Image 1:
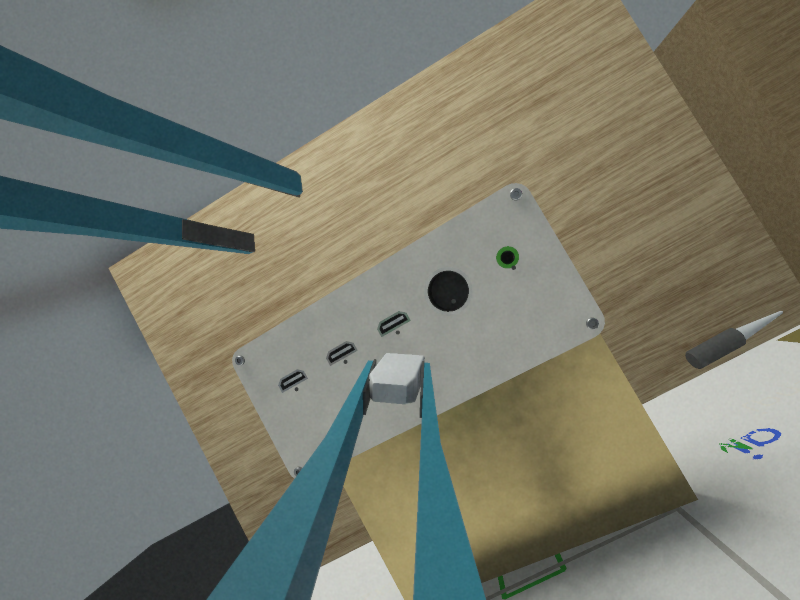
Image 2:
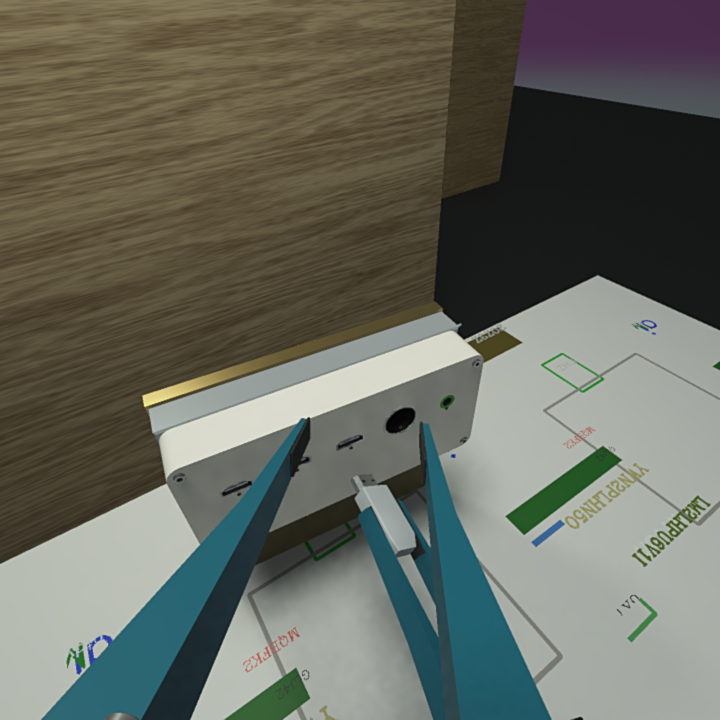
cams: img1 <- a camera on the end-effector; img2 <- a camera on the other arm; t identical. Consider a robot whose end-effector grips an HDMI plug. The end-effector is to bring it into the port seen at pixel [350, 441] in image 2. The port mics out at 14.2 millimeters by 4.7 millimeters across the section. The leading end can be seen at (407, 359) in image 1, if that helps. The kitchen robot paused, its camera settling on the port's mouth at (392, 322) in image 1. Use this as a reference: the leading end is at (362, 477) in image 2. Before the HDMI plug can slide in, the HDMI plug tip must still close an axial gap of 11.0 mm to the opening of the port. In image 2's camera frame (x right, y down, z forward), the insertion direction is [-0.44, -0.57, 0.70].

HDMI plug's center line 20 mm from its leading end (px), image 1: (400, 372)
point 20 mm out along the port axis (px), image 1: (381, 327)
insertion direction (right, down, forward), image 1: [0.22, -0.05, 0.97]
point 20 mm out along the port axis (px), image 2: (368, 470)
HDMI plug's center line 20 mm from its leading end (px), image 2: (380, 509)
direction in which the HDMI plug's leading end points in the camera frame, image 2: [-0.44, -0.64, 0.63]
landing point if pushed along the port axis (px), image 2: (353, 461)
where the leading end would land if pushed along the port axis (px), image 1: (412, 355)
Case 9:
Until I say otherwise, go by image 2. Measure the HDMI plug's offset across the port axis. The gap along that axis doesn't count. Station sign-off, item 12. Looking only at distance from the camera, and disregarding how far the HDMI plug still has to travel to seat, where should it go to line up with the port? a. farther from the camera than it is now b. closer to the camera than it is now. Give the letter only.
b
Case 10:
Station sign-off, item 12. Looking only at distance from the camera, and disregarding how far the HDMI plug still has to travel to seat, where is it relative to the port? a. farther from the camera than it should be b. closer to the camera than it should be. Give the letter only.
a
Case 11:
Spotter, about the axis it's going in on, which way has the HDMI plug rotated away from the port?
Clockwise
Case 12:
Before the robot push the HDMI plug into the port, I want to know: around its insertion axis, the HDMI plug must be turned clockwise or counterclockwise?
Counterclockwise
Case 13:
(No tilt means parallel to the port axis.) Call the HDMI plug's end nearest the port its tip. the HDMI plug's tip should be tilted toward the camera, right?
no
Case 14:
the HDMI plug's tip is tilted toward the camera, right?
yes
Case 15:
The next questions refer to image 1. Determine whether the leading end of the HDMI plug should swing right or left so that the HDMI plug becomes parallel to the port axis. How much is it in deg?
3° right
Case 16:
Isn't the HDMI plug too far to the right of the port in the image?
Yes
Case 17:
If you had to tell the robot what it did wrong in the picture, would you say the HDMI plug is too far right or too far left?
I'd say it's too far right.
